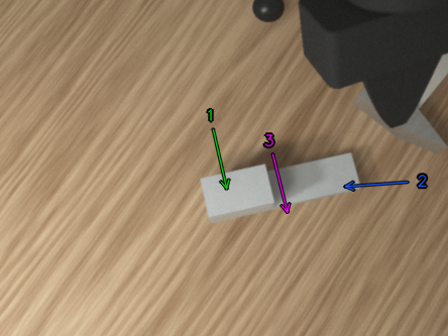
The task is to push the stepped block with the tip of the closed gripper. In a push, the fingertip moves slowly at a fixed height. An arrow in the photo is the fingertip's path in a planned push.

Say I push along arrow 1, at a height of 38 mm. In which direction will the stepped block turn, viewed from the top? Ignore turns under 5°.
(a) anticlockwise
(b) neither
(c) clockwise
a
